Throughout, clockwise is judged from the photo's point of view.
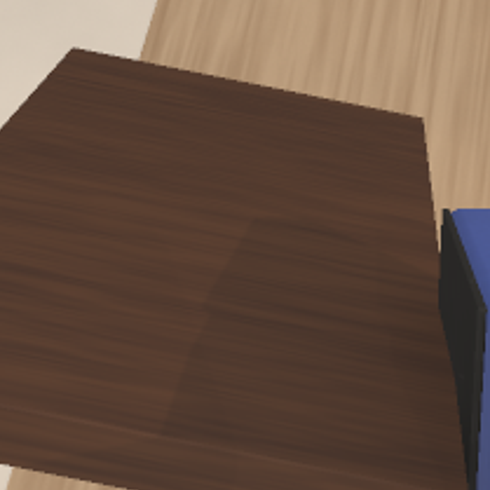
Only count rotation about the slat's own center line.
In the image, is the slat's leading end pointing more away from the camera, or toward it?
away

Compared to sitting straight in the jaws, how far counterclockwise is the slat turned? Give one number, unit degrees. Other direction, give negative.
-11
